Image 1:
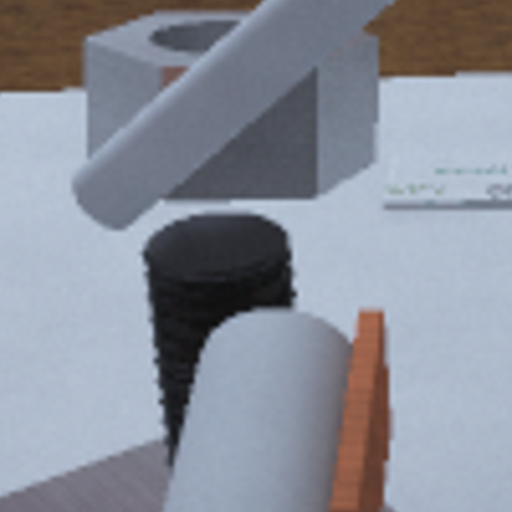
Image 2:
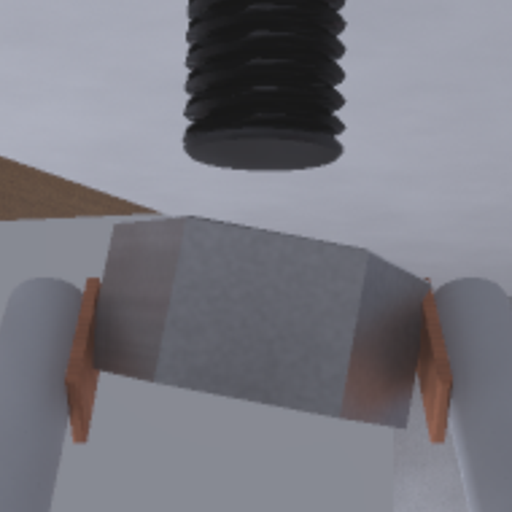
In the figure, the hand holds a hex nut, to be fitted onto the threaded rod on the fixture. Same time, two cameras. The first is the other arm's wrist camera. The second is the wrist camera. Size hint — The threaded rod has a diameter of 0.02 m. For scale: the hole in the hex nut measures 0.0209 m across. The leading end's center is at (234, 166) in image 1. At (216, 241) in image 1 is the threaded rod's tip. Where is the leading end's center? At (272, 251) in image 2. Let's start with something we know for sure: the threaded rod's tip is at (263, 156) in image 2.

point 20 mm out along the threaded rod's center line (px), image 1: (201, 102)
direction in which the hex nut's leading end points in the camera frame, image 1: [-0.03, 0.95, 0.30]
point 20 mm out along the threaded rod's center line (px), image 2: (260, 322)
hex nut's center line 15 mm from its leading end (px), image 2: (248, 380)
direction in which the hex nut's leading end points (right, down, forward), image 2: [0.19, -0.97, 0.13]
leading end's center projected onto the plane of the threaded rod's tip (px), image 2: (274, 148)
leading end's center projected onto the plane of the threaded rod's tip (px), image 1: (242, 249)
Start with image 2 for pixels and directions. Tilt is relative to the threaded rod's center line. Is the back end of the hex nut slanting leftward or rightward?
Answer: It slants leftward.
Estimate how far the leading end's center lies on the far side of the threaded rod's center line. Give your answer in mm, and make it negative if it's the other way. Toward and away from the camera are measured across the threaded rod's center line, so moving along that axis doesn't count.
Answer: -4
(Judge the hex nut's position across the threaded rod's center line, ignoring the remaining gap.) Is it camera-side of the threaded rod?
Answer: Yes.
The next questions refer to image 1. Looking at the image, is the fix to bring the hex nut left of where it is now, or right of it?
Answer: The fix is to bring it left.
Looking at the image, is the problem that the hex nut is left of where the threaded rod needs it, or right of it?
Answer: It's right of it.
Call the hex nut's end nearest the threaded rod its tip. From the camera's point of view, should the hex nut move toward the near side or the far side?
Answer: Toward the far side.
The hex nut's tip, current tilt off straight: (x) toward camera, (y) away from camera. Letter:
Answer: x
